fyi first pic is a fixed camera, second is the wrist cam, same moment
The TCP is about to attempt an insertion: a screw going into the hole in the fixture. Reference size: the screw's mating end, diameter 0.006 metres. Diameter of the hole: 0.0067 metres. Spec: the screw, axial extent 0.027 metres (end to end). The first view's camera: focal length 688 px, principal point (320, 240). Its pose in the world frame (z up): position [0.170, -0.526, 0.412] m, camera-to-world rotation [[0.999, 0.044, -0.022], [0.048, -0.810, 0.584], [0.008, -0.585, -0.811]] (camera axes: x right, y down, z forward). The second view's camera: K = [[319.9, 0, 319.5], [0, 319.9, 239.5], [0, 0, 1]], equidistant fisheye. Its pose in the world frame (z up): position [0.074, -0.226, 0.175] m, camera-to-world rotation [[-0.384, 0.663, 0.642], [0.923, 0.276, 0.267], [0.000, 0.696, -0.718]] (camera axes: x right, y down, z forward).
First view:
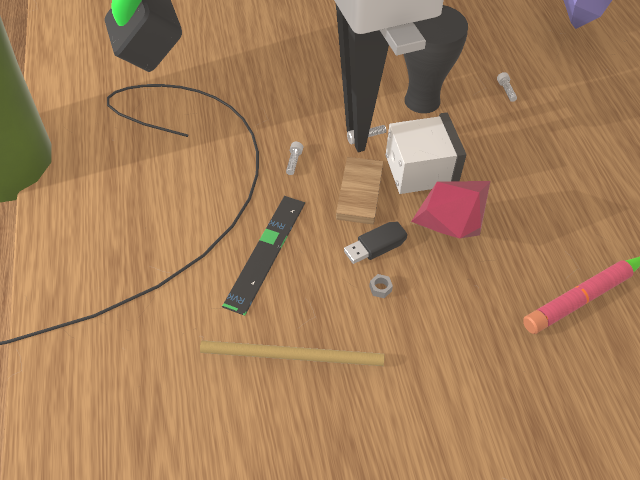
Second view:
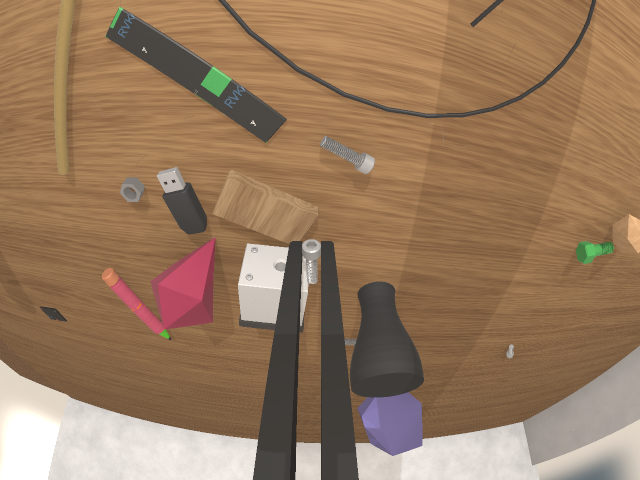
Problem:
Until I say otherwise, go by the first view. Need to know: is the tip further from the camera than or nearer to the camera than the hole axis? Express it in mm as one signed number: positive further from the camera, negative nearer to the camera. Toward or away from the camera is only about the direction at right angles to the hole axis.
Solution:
4
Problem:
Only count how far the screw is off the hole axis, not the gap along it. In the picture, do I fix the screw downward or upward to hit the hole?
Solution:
Fix it downward in the picture.
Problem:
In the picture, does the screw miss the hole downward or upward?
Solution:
It misses upward in the picture.
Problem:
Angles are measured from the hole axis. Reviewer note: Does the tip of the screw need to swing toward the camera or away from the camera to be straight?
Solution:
The tip needs to swing 5° toward the camera.
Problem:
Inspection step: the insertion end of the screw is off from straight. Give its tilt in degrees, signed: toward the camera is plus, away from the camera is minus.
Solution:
-5°
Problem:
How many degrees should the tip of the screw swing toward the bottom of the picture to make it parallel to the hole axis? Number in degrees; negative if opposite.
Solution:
6
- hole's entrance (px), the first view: (392, 156)
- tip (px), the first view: (384, 128)
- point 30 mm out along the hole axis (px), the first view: (351, 163)
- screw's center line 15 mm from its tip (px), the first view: (365, 133)
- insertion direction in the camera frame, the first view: [0.98, -0.16, 0.13]
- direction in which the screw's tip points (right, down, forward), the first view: [0.94, -0.27, 0.20]
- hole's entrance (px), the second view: (281, 265)
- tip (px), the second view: (312, 280)
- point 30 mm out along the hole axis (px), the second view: (284, 225)
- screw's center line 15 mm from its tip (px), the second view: (311, 261)
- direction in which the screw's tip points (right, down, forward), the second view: [0.00, 0.72, 0.69]
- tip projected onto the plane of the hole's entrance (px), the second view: (311, 282)
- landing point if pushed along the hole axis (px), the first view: (387, 128)
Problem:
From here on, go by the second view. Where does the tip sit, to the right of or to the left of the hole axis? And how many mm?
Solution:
18 mm right
